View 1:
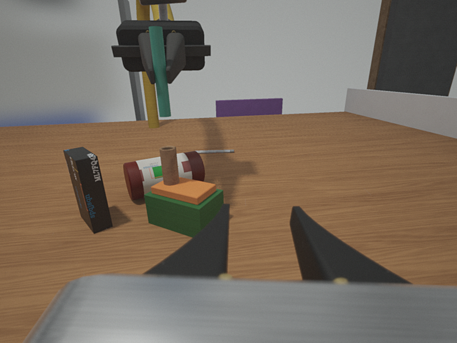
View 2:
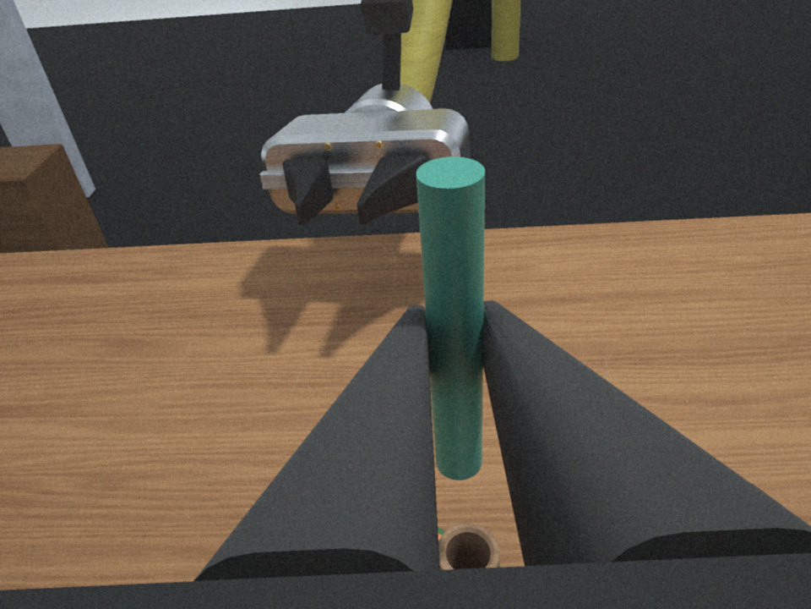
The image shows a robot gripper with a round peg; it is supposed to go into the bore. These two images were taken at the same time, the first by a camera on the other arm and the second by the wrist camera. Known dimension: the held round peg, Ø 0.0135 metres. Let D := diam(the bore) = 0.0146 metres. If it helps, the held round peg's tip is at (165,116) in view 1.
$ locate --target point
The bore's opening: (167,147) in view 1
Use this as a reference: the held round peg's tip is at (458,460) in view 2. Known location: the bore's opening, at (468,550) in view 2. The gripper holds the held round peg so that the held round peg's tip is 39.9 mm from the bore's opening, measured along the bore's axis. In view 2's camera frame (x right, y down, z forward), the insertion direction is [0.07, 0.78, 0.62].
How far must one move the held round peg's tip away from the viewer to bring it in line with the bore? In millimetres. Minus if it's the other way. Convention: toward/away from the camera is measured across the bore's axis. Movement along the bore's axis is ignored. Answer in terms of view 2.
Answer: -6
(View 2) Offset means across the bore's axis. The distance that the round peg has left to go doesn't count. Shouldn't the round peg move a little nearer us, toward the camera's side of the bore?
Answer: Yes
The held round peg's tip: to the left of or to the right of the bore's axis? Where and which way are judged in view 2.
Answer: left
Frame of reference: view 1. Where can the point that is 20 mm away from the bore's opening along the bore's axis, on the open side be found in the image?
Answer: (165,132)
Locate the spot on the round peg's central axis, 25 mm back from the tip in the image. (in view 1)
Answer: (162,94)
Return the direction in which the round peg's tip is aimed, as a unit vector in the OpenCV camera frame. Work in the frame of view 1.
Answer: [0.02, 0.93, 0.36]
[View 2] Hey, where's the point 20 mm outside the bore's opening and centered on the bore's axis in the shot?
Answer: (467,516)
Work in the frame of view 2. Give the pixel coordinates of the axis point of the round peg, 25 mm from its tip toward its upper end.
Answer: (457,402)
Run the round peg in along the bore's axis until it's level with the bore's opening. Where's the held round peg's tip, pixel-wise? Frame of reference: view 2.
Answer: (460,535)
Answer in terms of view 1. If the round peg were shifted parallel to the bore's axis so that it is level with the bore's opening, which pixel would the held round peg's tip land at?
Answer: (169,149)
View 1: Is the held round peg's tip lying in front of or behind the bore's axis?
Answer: in front
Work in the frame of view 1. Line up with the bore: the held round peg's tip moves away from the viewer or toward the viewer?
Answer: away
